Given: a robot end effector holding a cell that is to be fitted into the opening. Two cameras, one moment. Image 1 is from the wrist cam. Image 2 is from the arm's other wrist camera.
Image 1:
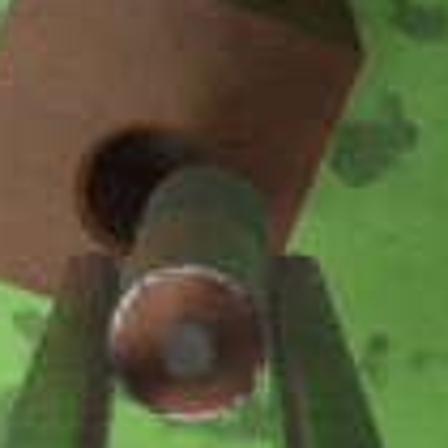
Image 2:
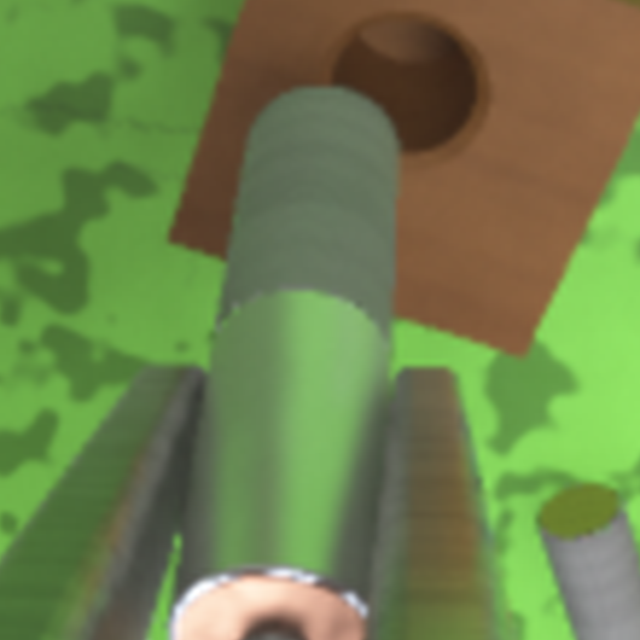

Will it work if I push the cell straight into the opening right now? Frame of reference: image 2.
Not yet. Tilt the cell's back end 3 degrees to the left and 7 degrees toward the viewer, pivoting on its tip. Move the cell 5 mm to the right and 1 mm toward the viewer. Then slide it straight in.
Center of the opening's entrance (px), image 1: (147, 191)
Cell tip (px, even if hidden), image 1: (205, 224)
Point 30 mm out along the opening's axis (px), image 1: (137, 305)
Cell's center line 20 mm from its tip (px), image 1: (198, 271)
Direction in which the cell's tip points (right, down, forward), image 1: [-0.03, -0.16, 0.99]
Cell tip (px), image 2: (323, 148)
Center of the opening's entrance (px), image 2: (403, 93)
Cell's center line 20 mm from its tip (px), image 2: (304, 328)
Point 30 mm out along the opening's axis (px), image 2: (380, 294)
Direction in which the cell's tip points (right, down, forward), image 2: [-0.02, -0.67, 0.75]
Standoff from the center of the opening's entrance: 10 mm
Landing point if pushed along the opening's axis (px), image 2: (335, 93)
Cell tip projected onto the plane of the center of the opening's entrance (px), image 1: (204, 191)

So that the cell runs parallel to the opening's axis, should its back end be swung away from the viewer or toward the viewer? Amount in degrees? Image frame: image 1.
7 degrees away

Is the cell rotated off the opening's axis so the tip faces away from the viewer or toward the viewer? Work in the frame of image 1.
Away
